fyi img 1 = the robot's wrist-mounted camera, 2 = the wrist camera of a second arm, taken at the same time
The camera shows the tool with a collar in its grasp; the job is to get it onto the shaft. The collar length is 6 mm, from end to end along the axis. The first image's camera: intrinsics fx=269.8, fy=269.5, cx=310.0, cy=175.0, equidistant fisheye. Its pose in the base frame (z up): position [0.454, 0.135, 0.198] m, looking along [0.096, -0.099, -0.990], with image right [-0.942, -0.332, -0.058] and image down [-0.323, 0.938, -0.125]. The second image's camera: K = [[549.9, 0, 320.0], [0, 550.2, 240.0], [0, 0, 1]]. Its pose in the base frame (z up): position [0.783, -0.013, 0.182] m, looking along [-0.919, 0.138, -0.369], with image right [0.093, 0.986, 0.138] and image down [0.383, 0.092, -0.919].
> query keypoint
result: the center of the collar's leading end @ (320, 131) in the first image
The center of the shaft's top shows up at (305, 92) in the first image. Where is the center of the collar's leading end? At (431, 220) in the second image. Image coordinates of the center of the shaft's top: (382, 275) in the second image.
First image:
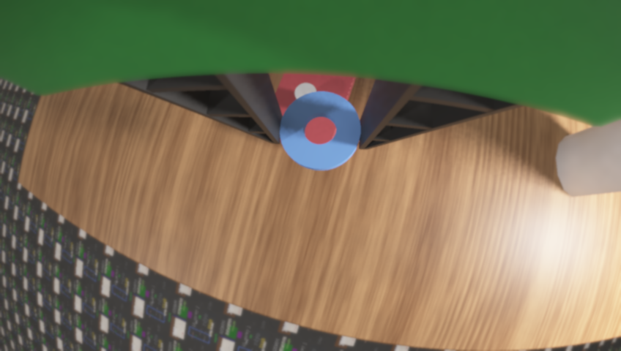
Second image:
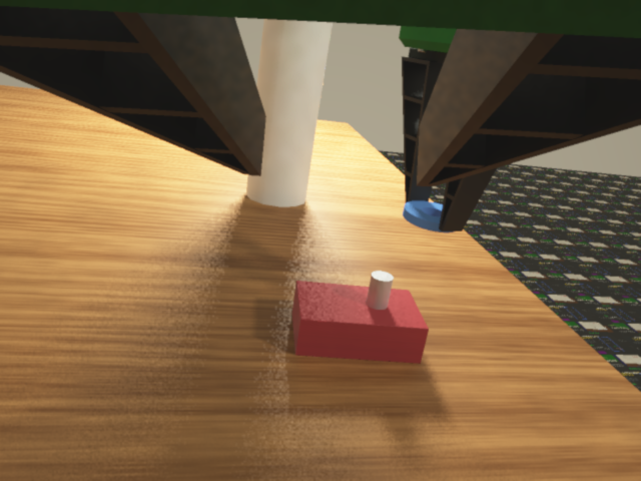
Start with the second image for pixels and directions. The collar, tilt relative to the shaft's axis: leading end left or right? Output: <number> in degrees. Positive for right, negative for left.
-2

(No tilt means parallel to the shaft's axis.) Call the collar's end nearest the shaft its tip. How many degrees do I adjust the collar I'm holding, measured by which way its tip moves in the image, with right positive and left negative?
2°

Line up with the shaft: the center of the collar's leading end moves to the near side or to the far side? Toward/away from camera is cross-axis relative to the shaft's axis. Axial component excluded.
near side

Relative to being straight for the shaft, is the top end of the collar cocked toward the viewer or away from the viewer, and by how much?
Toward the viewer, 2°

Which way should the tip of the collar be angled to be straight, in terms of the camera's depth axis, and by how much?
Toward the camera, 2°

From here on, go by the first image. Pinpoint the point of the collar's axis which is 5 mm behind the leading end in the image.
(319, 128)

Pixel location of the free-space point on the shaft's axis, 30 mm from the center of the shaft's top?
(301, 68)

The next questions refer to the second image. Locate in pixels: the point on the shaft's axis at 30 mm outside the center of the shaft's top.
(391, 230)

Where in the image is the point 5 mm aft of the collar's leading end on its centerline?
(433, 213)

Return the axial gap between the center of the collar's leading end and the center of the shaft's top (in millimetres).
31.4 mm

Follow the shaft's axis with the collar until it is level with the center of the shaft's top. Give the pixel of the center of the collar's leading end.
(420, 265)

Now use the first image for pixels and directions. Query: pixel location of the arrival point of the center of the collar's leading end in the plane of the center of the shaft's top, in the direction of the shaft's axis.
(321, 147)

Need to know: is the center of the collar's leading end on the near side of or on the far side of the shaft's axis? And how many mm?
near side, 36.2 mm

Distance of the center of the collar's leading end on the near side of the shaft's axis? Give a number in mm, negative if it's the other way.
36.2
